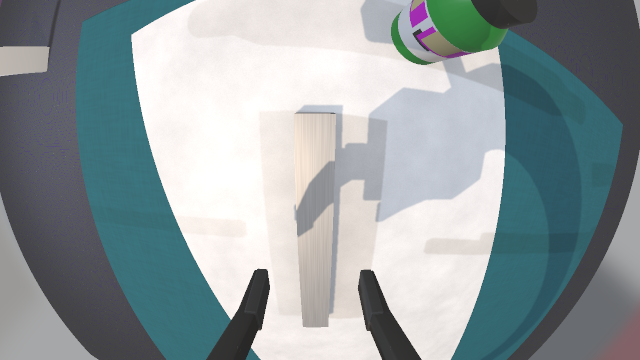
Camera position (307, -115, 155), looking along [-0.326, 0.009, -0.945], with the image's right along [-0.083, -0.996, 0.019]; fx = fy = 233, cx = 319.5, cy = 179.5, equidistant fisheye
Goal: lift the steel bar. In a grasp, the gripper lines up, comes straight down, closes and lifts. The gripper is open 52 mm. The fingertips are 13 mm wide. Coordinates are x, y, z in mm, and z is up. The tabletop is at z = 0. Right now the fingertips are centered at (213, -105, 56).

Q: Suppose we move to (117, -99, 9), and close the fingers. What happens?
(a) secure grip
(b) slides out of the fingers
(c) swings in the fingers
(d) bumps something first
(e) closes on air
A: c
